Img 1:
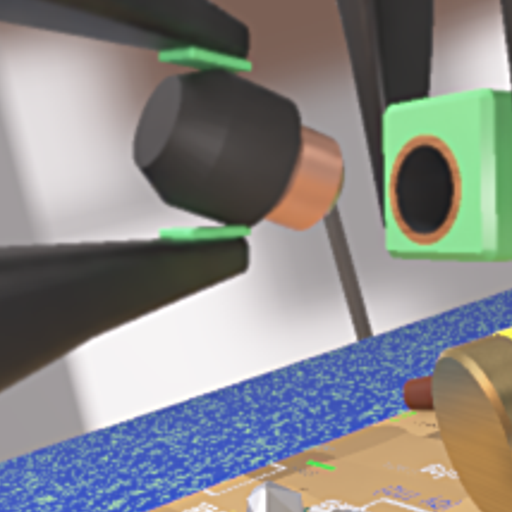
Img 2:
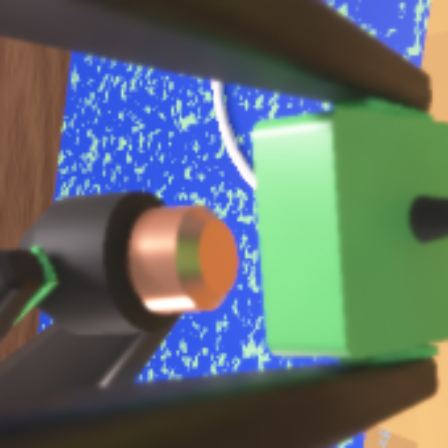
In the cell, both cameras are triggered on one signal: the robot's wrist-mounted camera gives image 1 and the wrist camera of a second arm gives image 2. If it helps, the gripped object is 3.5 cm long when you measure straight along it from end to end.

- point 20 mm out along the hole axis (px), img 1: (343, 189)
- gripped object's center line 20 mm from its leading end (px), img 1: (231, 151)
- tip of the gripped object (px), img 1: (322, 188)
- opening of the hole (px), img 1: (423, 189)
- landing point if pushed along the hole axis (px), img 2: (340, 251)
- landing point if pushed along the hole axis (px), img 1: (437, 189)
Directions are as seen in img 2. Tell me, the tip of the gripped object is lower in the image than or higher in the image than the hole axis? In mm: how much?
4.2 mm lower
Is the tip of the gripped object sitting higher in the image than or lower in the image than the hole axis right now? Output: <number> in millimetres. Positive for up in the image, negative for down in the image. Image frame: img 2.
-4.2
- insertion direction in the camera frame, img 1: [0.83, -0.01, 0.55]
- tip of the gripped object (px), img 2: (219, 257)
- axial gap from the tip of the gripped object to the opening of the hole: 27.7 mm
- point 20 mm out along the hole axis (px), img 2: (248, 230)
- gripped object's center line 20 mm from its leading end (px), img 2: (118, 263)
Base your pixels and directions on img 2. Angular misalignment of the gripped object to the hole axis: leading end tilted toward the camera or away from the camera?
away
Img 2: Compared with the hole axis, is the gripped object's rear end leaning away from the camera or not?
no
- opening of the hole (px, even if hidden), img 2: (339, 224)
